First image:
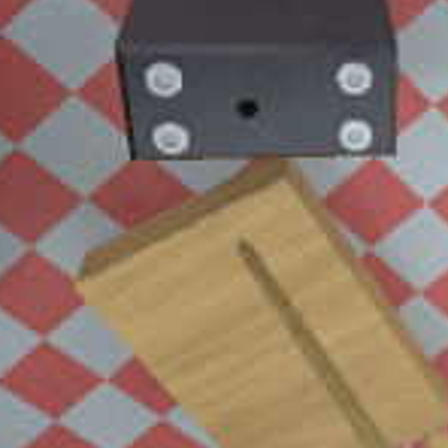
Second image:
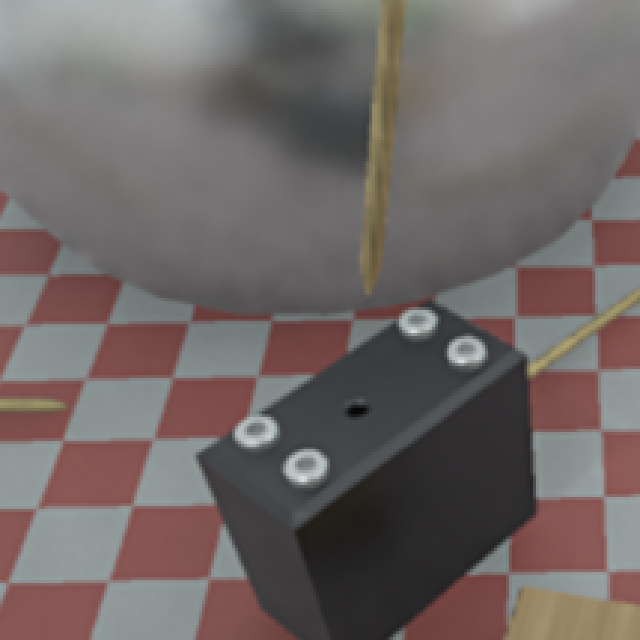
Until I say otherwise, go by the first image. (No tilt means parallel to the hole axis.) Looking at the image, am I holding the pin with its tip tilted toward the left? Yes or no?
Yes

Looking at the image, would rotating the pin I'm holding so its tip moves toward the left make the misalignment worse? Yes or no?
Yes

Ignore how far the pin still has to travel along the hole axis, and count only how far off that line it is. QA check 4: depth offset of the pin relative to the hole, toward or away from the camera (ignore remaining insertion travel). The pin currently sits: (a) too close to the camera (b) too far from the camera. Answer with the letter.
b

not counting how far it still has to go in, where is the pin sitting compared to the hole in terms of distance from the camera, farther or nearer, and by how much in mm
farther, 8 mm
